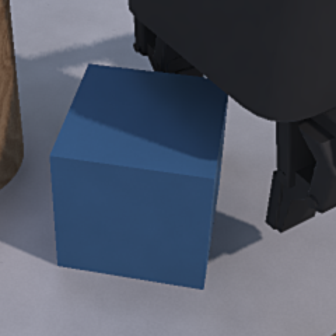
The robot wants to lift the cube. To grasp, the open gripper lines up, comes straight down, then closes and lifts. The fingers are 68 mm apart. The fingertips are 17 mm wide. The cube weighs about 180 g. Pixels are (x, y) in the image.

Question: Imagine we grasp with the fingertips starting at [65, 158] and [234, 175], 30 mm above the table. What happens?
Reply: It's held firmly, and lifts cleanly.
